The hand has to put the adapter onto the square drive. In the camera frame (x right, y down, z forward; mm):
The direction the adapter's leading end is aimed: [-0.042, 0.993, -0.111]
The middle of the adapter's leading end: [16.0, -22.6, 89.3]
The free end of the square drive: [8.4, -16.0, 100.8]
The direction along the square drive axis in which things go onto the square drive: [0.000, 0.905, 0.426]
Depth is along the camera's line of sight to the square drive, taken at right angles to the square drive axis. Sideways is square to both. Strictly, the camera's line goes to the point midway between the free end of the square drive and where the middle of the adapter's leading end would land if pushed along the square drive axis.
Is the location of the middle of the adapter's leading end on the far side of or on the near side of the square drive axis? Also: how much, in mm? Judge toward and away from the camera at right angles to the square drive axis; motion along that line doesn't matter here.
7 mm to the near side

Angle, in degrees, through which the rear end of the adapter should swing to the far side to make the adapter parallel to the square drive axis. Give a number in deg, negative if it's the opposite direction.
-31.6

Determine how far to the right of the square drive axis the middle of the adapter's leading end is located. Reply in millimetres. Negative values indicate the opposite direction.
+9
